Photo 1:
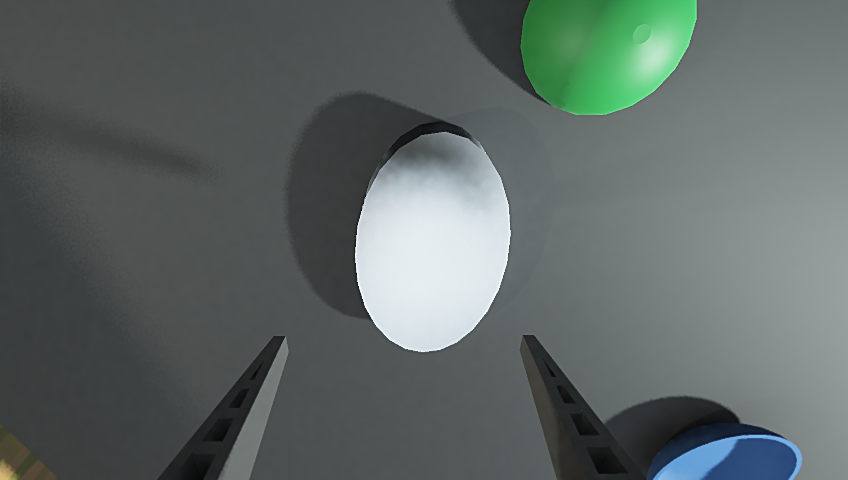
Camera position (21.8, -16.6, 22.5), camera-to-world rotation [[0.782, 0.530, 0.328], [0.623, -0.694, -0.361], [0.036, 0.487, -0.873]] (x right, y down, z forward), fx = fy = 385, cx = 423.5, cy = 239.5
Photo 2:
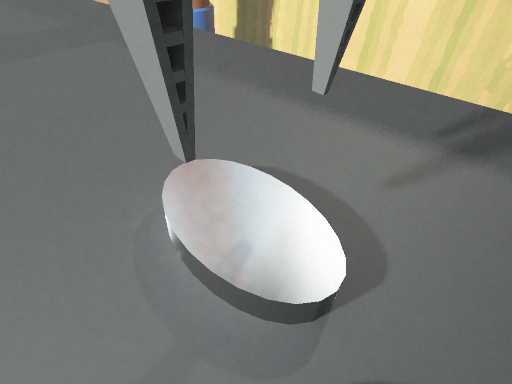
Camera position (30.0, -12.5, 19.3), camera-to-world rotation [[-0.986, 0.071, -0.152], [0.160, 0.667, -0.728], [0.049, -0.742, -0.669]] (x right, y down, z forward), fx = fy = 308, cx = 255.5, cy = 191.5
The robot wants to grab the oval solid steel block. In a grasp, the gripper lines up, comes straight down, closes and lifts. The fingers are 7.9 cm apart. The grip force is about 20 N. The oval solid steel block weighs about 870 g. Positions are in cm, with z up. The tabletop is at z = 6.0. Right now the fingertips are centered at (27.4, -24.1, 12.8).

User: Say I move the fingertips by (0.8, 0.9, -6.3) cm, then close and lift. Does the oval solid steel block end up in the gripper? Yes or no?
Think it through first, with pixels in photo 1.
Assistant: Open fingertips: (348, 245) and (513, 246)
Their height above the table: 0.6 cm
Way in: clear.
The fingers overlap it by 1.3 cm from their tips.
Width at the pads: 6.8 cm
Once gripped, the pads press on it head-on.
Weight: about 870 g
Center of mass: (431, 249), 0.0 cm horizontally from the middle of where it's gripped
The pads can hold that.
Answer: Yes
